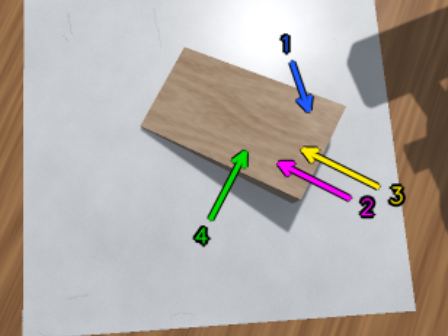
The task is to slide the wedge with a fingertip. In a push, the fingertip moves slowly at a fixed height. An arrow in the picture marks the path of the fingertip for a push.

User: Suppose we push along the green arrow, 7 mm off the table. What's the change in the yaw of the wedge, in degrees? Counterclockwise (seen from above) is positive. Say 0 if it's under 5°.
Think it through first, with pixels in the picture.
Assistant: The push goes from (210, 218) to (244, 153).
In the picture, it goes mostly up.
The center of mass is at (258, 130).
The push's line passes through the center of mass.
Pushing up, through the center of mass, slides it with almost no turn.
Answer: 0
